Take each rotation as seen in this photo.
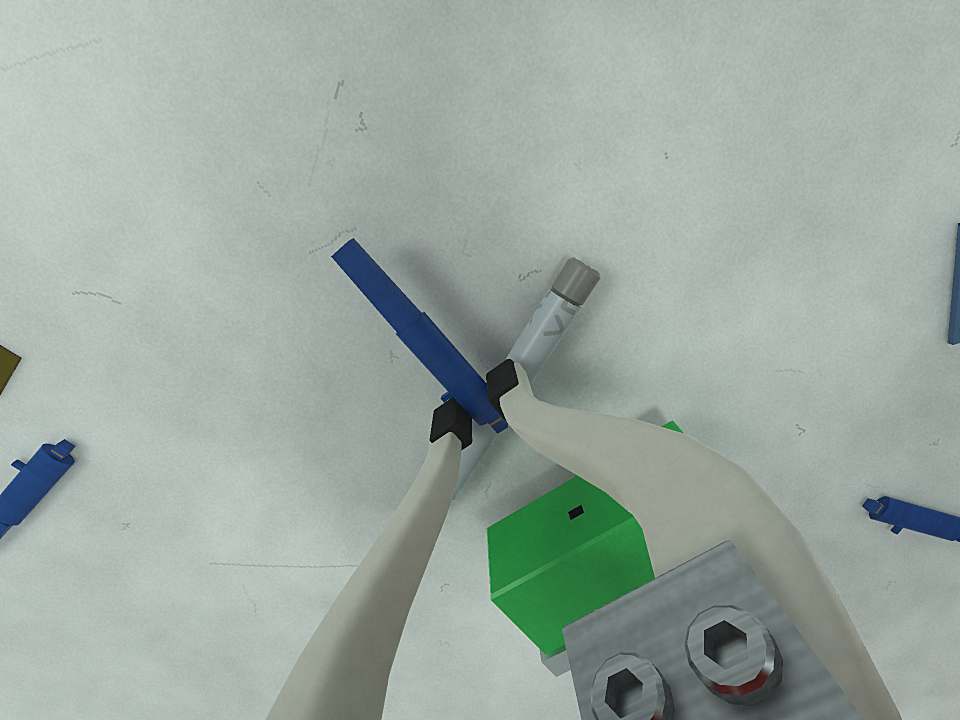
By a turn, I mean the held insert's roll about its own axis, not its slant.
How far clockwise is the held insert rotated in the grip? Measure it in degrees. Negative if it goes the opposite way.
+7
